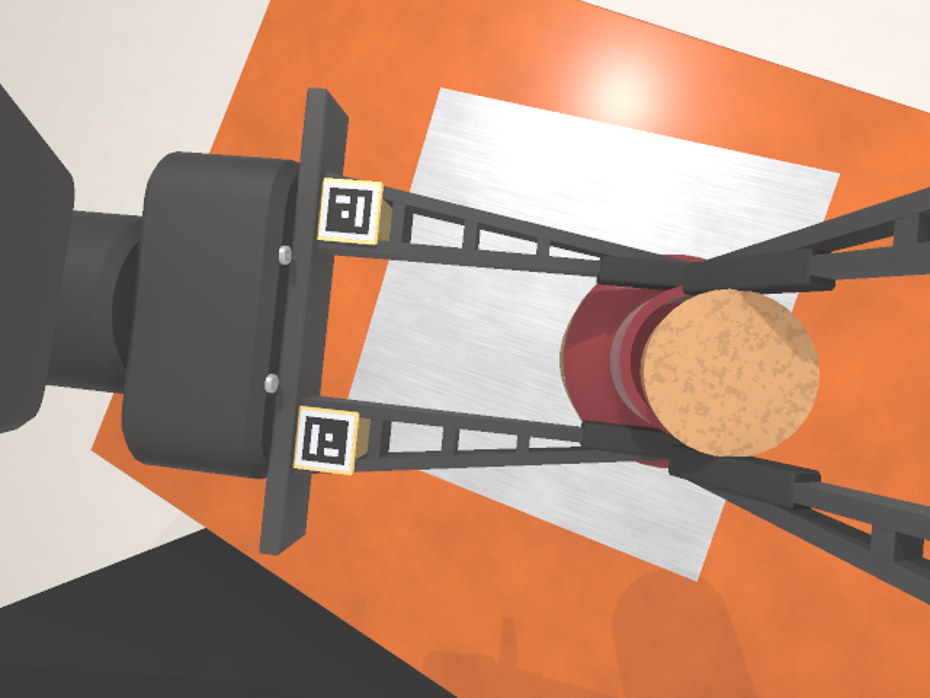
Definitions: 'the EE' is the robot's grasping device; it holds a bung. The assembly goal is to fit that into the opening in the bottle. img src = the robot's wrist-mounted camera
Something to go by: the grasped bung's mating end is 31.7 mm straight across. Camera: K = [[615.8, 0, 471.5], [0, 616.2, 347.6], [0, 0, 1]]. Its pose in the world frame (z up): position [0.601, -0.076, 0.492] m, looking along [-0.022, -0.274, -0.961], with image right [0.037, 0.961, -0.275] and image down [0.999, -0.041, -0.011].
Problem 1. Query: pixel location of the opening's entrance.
(699, 361)
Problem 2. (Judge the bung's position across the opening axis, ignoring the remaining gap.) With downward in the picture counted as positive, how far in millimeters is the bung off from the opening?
+2.1 mm
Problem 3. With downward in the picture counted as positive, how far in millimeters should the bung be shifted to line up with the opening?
-2.1 mm
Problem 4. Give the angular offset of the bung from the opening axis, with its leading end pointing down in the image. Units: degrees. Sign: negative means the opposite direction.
0
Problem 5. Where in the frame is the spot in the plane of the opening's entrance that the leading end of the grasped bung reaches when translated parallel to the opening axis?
(699, 370)
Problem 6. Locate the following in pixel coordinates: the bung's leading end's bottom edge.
(702, 428)
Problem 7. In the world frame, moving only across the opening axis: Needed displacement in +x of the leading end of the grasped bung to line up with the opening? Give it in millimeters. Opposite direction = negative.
-2.1
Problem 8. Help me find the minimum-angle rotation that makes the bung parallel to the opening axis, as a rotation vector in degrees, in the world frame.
[0, 0, 0]
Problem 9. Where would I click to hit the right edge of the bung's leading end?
(762, 370)
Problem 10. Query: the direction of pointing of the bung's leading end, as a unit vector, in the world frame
[0.00, -0.15, -0.99]
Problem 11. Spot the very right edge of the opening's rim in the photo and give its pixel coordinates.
(770, 361)
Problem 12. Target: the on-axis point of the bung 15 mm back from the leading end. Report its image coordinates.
(719, 372)
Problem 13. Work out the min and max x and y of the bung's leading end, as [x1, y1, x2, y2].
[643, 313, 761, 428]
